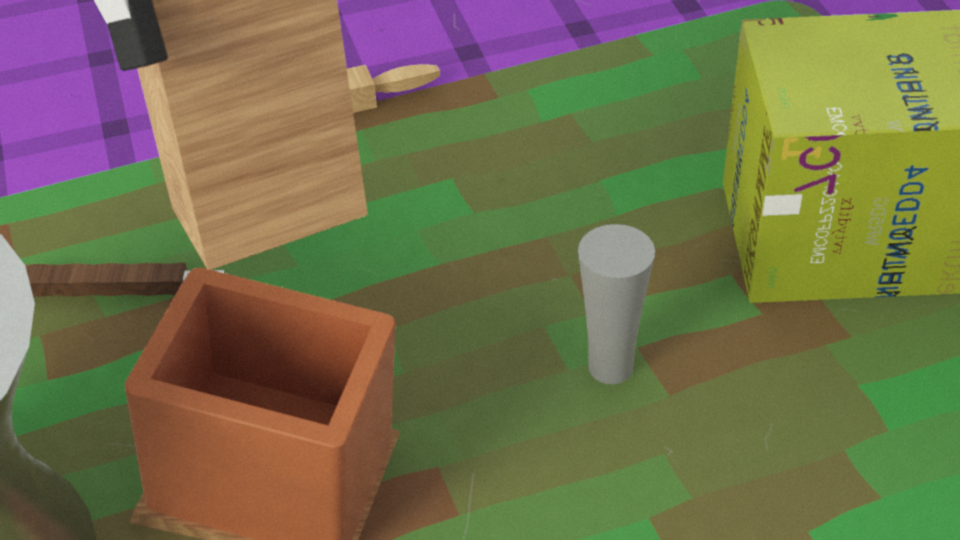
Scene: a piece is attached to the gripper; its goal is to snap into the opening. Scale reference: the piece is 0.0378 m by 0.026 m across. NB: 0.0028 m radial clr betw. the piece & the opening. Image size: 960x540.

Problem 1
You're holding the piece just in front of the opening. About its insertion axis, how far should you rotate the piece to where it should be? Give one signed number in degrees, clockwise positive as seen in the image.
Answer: +42°
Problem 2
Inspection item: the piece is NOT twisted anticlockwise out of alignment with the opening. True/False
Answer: False
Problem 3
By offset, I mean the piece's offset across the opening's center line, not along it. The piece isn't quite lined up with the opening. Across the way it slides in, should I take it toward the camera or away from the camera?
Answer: toward
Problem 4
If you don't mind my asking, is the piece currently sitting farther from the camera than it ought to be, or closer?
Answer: farther
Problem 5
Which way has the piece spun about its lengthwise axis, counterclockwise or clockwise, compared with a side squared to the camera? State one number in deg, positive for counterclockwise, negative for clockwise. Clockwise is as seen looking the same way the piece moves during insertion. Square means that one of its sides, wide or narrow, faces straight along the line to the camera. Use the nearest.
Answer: +14
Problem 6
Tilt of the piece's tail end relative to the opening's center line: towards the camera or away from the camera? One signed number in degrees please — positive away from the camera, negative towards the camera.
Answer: +8
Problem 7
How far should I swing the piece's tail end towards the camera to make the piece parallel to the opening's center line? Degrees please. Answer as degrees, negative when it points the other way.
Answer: +8
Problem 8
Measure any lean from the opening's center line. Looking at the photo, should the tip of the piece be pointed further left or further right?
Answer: It should be pointed further left.
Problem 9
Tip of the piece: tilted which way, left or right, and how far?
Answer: 6° to the right
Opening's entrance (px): [263, 351]
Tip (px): [269, 213]
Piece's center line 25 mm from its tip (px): [251, 121]
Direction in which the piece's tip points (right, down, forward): [0.06, 0.77, 0.64]
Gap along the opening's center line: 32.0 mm
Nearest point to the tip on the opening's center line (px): [257, 258]
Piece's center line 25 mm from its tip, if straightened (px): [265, 130]
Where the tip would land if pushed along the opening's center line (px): [274, 306]
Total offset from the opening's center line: 14.4 mm
